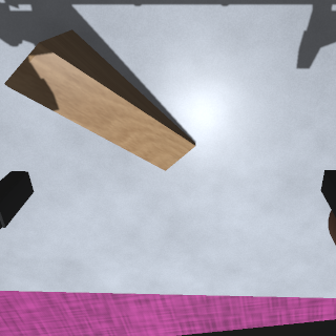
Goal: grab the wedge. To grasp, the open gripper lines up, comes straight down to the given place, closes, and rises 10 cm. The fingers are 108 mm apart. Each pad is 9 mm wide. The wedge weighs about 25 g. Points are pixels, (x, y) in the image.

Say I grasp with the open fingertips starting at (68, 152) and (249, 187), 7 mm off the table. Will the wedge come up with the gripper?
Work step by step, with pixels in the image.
Way in: clear.
The fingers overlap it by 1 mm from their tips.
They only catch its edge, so the first finger pushes it aside.
Answer: No
